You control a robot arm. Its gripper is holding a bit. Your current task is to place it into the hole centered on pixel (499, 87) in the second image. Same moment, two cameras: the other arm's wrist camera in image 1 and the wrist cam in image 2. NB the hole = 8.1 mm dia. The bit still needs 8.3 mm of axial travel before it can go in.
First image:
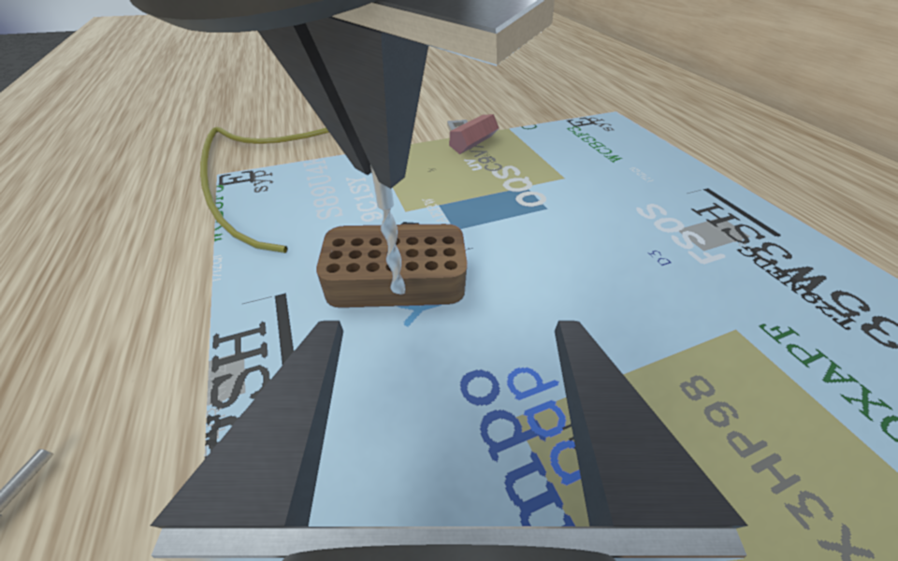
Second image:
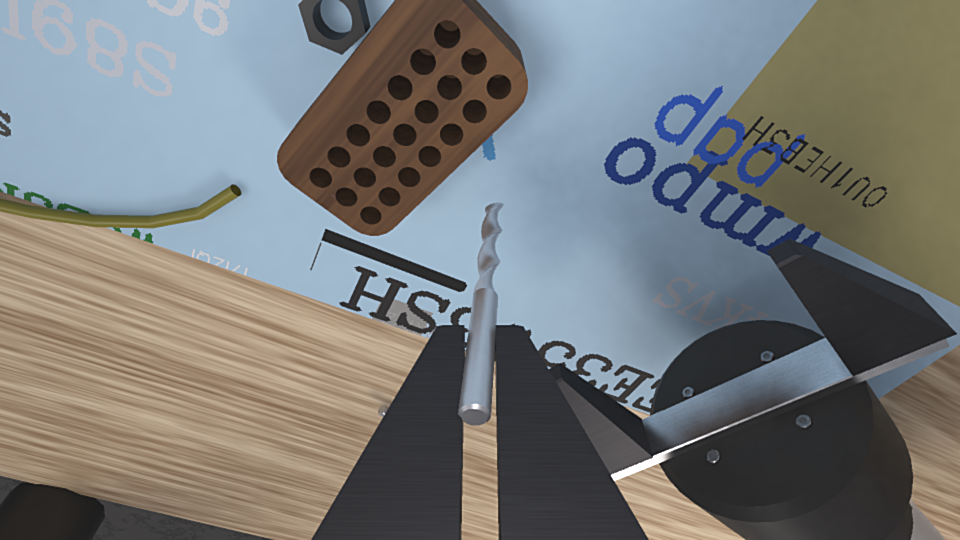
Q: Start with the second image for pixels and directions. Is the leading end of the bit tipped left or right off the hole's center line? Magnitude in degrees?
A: 4 degrees right
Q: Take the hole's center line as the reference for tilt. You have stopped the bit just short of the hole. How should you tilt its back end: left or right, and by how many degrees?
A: Right, 4°
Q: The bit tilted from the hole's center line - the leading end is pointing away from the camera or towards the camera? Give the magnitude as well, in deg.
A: 1 degree away
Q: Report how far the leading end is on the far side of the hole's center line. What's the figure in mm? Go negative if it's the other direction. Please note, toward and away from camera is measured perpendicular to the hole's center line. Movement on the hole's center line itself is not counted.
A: +39.5
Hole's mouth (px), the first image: x=450, y=265
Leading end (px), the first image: x=398, y=291
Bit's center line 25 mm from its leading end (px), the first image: x=392, y=253
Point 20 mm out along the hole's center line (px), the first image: x=451, y=238
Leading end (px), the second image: x=494, y=207
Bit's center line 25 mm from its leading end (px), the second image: x=490, y=245
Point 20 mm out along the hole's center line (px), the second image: x=501, y=109
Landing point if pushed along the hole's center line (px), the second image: x=493, y=195
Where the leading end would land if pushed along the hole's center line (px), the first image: x=399, y=301
